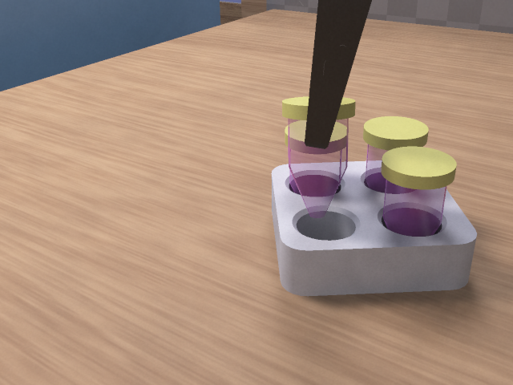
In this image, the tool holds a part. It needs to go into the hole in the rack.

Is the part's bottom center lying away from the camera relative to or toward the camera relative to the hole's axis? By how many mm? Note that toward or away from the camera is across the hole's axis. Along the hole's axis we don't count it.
away, 0.3 mm
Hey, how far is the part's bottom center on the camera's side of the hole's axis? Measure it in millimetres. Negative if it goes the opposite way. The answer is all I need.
-0.3
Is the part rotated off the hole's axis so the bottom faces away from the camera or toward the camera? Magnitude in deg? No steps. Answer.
toward, 11.4 degrees
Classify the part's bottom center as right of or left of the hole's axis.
left
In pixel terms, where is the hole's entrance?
x=326, y=222
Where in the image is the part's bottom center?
x=317, y=215
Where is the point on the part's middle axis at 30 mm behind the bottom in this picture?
x=317, y=152
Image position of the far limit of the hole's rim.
x=326, y=207
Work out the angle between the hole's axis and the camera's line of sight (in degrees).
59.1 degrees
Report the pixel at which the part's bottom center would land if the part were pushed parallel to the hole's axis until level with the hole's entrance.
x=317, y=221
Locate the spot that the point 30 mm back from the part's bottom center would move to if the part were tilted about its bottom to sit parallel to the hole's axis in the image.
x=319, y=157
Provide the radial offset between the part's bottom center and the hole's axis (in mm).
4.2 mm
